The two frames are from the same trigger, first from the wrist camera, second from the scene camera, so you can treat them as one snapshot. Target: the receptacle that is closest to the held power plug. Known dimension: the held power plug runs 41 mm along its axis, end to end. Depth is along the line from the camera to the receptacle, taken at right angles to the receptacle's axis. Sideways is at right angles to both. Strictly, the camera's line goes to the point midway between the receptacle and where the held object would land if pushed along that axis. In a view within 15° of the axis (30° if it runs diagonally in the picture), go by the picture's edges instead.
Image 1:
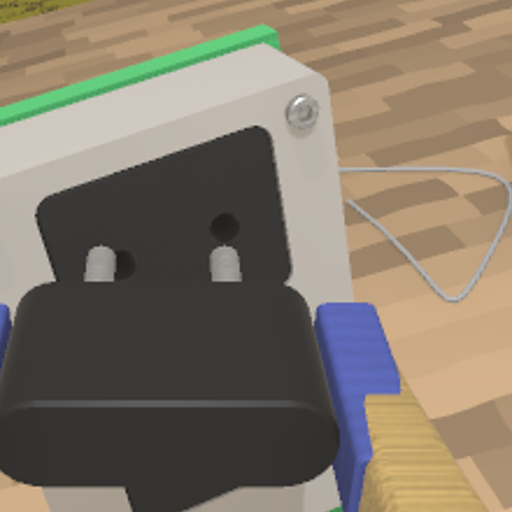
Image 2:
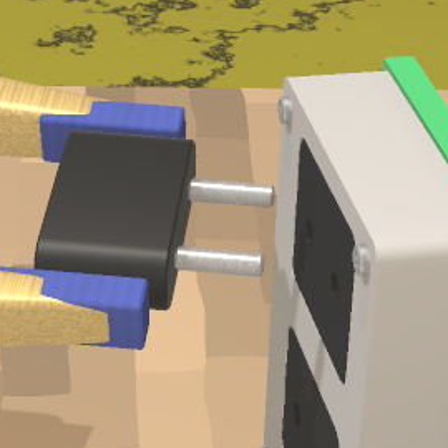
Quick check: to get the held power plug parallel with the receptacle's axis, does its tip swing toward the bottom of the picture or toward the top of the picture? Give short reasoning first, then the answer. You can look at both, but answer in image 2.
Tip at [268, 230]
30 mm back along its center line: [111, 217]
If it were straight, that would be at [110, 243]
The difference has a component of 27.0 px toward the top of the picture
At about 5.35 px/mm, that's 27.0 / 5.35 = 5.0 mm
Its tail end leans asin(5.0 / 30) = 10° that way, so its tip points toward the bottom of the picture
So: Up
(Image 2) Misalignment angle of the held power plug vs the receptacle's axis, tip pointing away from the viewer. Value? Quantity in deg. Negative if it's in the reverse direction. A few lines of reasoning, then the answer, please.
If it were straight, the held power plug would be seen about 77° from end-on
It's seen about 94° from end-on
Its tail end leans 94 - 77 = 17° away from the viewer, so its tip points toward the viewer
So: -17
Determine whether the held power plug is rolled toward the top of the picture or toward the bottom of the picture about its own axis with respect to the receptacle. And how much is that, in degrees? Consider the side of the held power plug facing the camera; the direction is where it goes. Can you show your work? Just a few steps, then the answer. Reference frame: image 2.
Across its tip, its midline runs from [268, 238] to [269, 222]
Matched to the receptacle, that would run from [268, 239] to [269, 220]
So it's rolled about 12° toward the bottom of the picture
So: 12 degrees down
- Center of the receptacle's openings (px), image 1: [173, 246]
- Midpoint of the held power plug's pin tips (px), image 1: [162, 256]
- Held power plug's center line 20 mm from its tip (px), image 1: [162, 335]
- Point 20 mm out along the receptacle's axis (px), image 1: [217, 305]
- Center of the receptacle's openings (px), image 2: [321, 259]
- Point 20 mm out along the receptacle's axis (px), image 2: [218, 268]
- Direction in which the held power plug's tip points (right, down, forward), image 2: [0.99, 0.08, -0.07]
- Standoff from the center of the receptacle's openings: 9.5 mm
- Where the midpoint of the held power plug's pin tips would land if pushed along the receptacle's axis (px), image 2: [317, 226]
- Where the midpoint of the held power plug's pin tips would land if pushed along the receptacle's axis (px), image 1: [144, 230]
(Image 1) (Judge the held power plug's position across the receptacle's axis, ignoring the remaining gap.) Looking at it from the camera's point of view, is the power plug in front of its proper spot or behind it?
front
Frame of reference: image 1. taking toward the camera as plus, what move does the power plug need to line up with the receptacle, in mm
-5.9 mm
